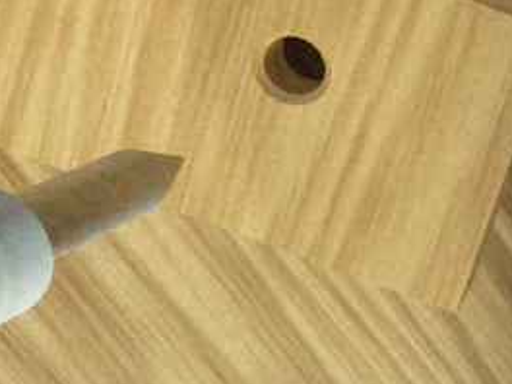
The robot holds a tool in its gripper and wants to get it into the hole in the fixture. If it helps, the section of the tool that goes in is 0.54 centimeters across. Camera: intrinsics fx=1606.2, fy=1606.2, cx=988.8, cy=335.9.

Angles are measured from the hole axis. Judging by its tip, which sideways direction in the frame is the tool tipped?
Right

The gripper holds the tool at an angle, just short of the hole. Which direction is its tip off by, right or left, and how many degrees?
Right, 3.4 degrees

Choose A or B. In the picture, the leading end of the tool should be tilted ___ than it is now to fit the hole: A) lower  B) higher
B

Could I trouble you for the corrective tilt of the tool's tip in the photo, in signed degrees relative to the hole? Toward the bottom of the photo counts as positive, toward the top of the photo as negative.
-4.9°

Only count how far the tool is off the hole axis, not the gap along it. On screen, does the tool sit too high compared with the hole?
No

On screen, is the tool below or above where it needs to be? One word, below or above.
below

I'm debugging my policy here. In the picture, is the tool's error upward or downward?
Downward

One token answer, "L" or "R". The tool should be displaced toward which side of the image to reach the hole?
R

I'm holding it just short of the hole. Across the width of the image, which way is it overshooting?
To the left.
